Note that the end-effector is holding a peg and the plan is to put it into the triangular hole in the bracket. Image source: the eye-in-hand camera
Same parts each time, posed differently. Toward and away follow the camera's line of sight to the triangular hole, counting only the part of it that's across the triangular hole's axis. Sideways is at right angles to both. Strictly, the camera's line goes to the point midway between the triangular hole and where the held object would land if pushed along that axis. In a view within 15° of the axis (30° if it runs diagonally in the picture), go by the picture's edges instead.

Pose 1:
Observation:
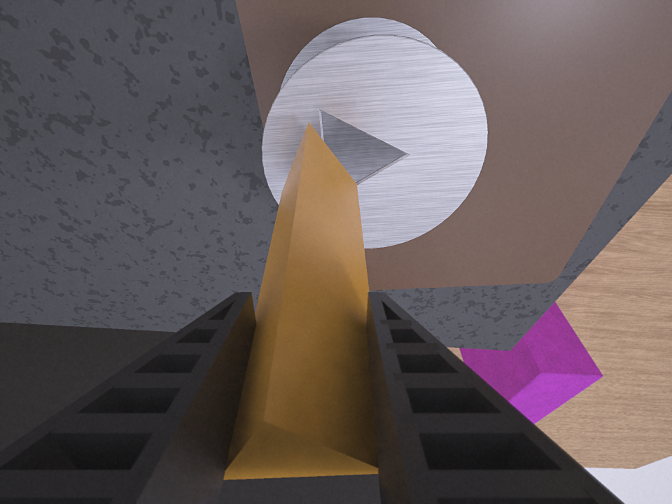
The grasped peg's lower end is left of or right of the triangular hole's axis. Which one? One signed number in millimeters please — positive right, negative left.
-19.0
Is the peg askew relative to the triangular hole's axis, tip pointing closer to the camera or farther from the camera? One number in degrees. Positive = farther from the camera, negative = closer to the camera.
0
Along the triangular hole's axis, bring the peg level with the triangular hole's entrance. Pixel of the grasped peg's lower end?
(316, 158)

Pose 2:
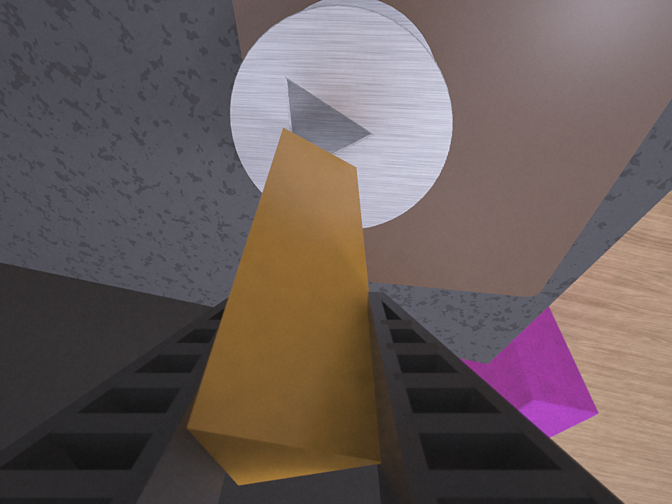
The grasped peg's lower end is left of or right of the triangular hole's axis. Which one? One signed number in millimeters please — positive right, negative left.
3.7
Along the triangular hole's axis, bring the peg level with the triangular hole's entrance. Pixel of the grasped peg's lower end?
(317, 149)

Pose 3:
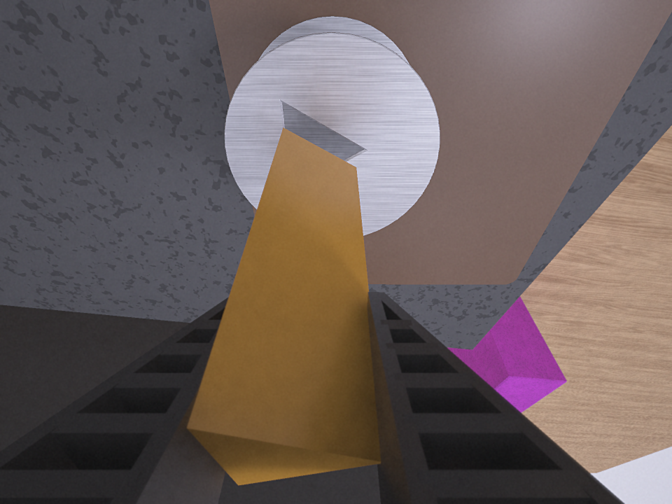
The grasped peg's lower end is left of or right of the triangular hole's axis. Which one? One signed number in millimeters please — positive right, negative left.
0.0
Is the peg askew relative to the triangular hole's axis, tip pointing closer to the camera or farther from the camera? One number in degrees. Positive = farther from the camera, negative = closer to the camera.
0
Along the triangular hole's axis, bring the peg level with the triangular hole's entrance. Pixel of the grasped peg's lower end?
(312, 150)

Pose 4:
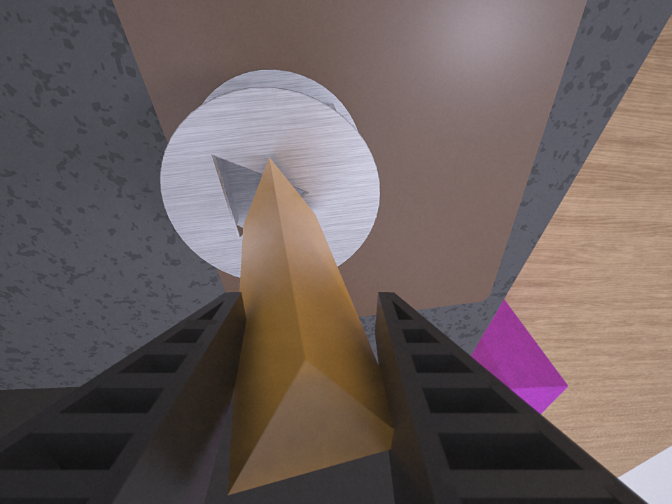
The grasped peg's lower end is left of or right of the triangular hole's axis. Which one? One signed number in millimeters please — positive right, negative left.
12.0
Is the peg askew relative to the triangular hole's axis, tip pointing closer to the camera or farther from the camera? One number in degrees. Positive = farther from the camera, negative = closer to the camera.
8
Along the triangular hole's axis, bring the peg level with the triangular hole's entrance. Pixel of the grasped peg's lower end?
(277, 195)

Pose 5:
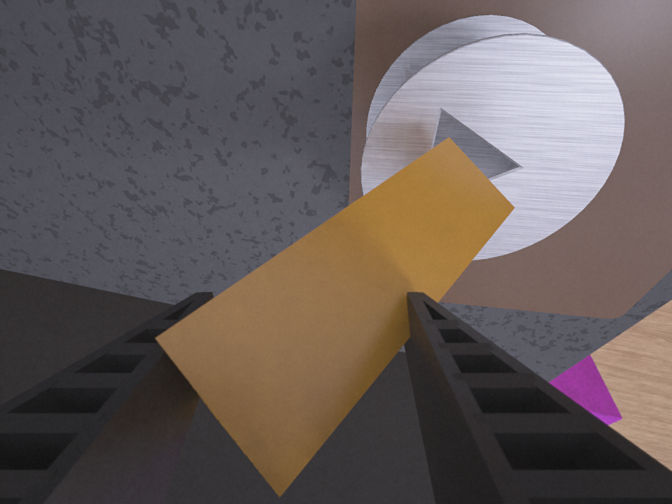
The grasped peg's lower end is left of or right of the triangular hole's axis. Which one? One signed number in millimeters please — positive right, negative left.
-2.1
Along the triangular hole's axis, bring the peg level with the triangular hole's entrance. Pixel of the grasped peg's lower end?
(455, 165)

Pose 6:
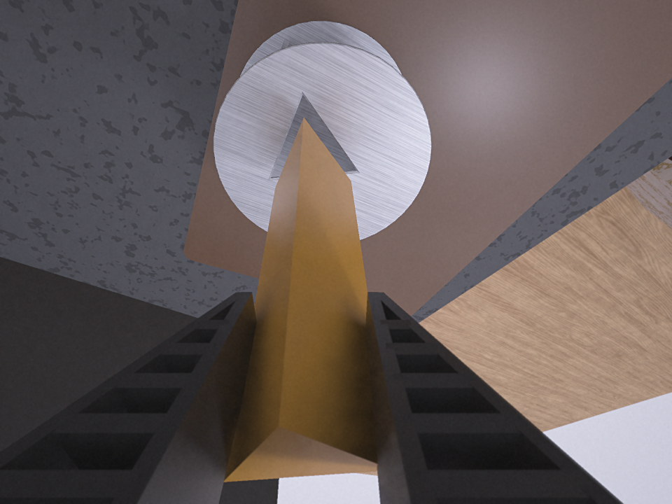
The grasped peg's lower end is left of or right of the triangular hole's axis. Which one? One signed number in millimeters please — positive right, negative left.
0.3
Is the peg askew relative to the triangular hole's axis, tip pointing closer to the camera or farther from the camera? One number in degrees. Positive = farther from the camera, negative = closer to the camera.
0
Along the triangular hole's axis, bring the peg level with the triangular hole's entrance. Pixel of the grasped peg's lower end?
(310, 150)

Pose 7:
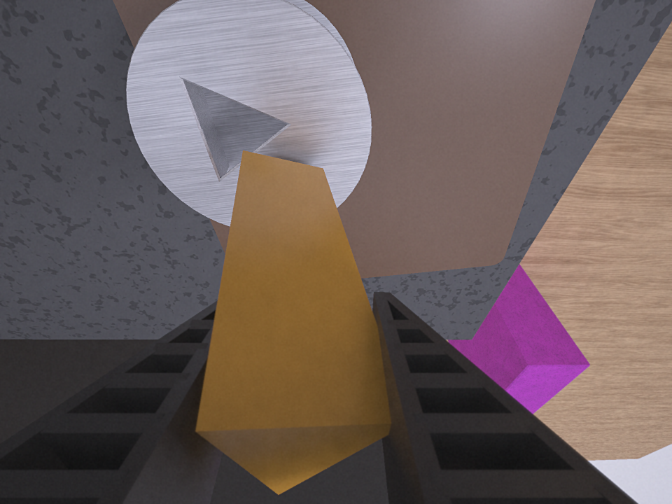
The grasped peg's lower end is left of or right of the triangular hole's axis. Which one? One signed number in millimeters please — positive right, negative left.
30.1
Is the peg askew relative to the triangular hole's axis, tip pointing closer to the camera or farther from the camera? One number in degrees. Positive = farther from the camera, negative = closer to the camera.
6
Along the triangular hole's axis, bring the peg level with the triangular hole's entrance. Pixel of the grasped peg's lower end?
(282, 170)

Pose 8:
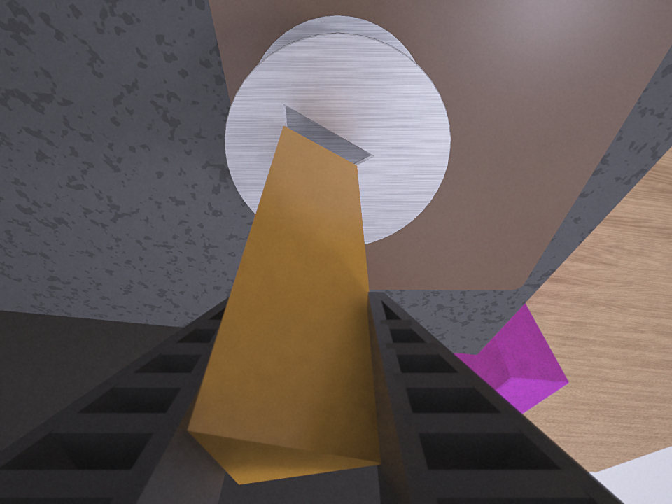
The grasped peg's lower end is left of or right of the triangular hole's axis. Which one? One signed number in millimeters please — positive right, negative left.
-2.6
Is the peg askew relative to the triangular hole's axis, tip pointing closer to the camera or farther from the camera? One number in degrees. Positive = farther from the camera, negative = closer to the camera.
0
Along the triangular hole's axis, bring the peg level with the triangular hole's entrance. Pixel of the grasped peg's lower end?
(312, 156)
